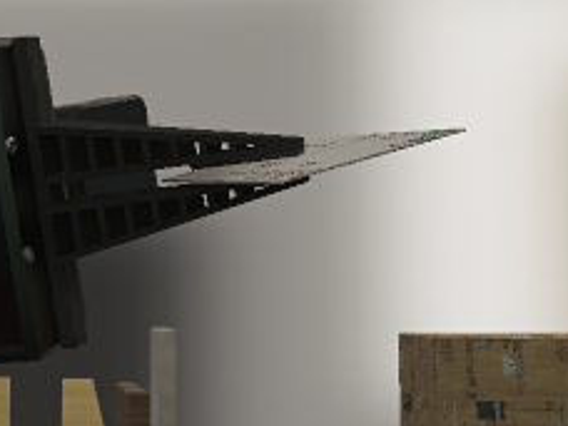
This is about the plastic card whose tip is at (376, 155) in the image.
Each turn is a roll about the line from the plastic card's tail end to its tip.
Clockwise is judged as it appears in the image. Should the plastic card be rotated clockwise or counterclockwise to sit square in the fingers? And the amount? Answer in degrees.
Clockwise, 5°
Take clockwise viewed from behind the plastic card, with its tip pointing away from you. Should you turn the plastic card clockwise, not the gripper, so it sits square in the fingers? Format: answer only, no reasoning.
No
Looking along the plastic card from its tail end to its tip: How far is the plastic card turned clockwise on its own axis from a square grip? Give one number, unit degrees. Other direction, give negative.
5
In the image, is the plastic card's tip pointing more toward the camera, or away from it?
Toward
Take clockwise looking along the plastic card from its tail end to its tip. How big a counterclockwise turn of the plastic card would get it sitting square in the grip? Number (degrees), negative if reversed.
5
